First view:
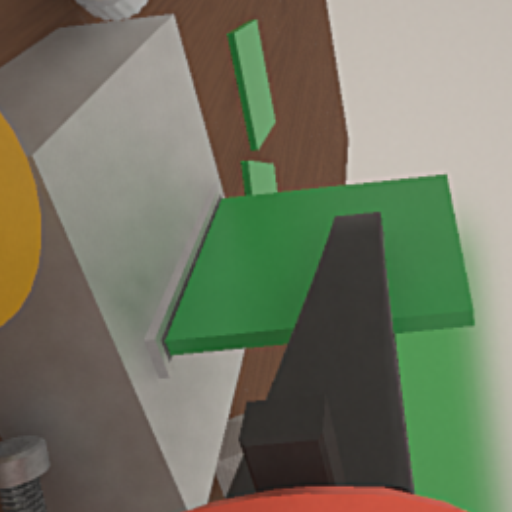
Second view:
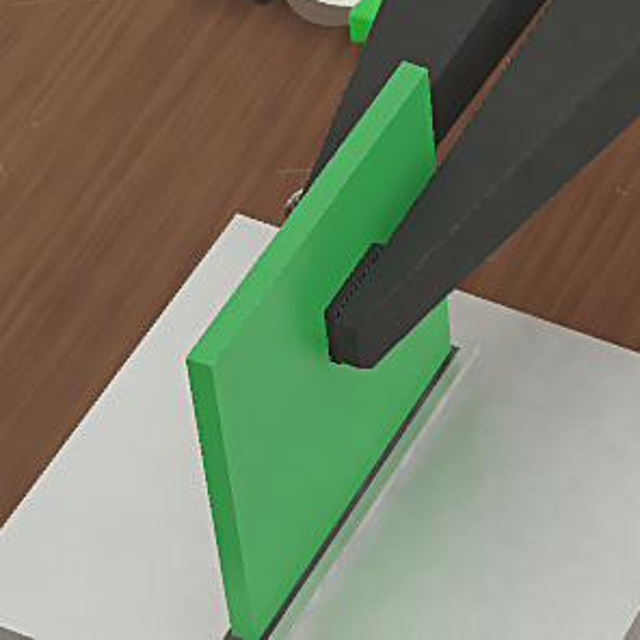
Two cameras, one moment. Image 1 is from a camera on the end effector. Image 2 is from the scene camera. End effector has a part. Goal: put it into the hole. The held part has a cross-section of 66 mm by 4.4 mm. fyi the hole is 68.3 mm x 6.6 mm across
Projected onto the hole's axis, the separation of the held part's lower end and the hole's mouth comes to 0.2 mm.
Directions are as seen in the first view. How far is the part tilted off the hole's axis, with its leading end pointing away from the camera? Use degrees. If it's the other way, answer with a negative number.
0
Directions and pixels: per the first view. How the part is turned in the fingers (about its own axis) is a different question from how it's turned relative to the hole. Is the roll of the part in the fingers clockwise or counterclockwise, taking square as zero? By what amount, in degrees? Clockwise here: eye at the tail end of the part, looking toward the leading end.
0°
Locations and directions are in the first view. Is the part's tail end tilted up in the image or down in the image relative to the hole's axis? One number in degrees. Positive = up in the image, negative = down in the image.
0
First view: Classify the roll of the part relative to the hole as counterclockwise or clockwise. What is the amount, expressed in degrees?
0°
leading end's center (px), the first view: [199, 265]
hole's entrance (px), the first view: [198, 265]
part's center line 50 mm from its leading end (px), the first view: [388, 245]
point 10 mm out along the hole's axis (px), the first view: [236, 261]
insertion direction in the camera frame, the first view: [-0.99, 0.10, 0.05]
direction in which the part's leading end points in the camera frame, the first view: [-0.99, 0.10, 0.05]
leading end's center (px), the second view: [345, 487]
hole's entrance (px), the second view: [345, 487]
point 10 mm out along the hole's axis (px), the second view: [341, 449]
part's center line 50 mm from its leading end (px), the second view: [321, 287]
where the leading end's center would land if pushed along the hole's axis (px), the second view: [345, 487]
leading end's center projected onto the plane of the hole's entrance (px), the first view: [198, 265]
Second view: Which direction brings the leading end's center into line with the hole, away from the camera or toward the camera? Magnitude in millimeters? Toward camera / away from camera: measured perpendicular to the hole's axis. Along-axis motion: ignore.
0 mm
